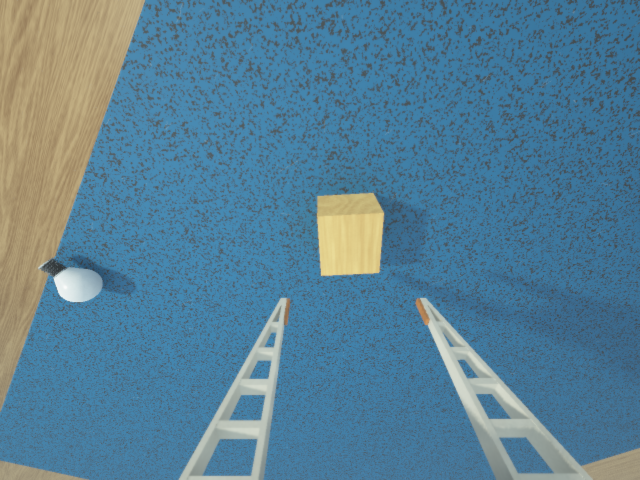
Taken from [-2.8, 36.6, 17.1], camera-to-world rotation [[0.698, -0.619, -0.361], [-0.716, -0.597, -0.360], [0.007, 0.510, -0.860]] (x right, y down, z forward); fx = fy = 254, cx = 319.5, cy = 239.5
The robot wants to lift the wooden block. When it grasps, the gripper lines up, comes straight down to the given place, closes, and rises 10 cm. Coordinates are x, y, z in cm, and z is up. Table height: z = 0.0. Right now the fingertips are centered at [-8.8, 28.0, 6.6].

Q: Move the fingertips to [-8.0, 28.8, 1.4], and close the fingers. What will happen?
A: It's held firmly, and lifts cleanly.

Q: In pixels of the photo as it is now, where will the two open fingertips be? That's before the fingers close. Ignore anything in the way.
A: [295, 237] and [395, 237]

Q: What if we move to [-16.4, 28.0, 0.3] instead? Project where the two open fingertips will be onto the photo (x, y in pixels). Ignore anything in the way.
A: [240, 295] and [321, 294]

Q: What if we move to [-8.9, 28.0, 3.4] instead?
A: [293, 267] and [398, 267]
